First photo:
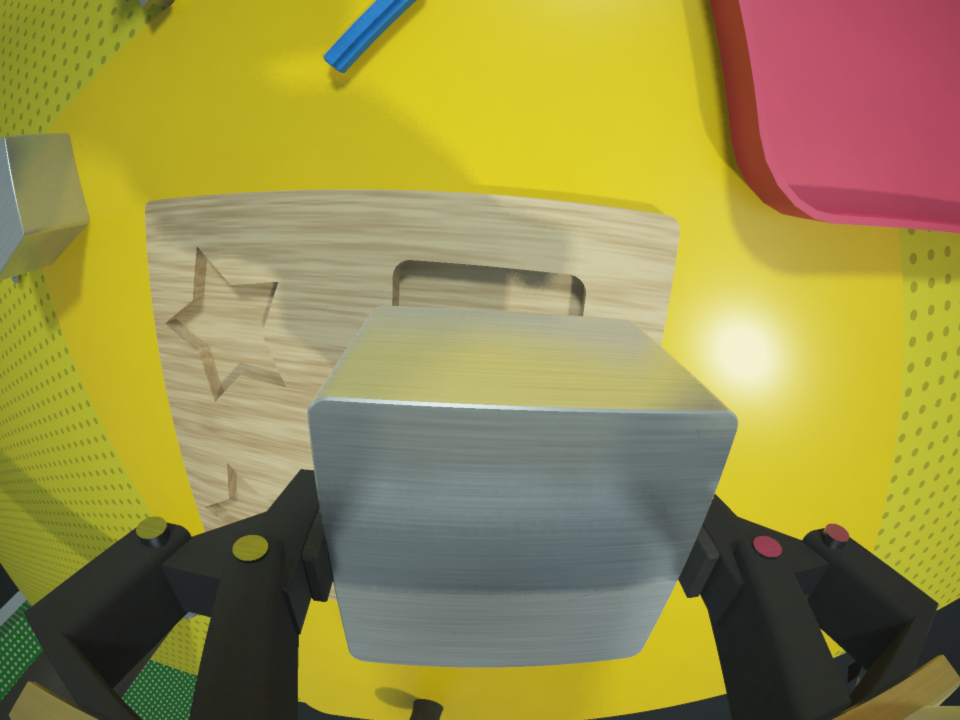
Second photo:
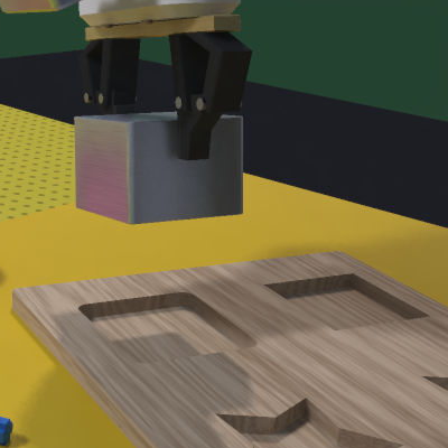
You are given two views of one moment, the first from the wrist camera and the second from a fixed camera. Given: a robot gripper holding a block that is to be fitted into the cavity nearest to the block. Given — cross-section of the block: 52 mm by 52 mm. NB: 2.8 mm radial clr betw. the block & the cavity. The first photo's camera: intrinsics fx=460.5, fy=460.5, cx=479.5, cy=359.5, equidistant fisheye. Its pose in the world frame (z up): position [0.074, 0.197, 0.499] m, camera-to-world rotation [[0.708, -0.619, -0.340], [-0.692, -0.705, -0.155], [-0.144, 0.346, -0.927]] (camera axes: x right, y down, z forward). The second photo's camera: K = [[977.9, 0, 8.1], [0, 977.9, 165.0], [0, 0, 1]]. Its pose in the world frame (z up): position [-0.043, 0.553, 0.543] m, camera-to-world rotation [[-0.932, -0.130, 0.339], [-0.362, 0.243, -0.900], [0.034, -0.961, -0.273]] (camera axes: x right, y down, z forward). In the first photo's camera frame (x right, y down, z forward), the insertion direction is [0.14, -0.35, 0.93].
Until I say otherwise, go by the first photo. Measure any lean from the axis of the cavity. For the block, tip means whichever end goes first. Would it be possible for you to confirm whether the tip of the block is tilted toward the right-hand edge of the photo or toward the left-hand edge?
It is tilted toward the left-hand edge.
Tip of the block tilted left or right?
Left
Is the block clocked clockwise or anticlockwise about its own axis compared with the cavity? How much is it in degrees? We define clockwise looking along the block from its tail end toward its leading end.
0°
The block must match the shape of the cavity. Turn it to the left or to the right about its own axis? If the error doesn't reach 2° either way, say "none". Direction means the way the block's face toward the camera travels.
none
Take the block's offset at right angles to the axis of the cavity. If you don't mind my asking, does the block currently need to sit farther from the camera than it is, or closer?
farther
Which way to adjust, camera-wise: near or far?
Far.
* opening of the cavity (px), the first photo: (481, 359)
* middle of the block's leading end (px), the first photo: (497, 432)
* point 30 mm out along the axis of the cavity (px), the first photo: (464, 401)
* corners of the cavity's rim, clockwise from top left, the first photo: (393, 258), (588, 276), (562, 450), (392, 428)
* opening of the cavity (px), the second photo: (164, 324)
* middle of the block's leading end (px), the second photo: (156, 210)
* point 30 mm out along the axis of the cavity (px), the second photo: (170, 258)
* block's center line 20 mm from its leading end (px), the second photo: (156, 162)
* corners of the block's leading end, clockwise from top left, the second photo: (73, 207), (179, 198), (245, 214), (130, 224)
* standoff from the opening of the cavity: 47.6 mm
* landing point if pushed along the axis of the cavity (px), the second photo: (148, 315)
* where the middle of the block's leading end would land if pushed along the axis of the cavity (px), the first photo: (514, 355)
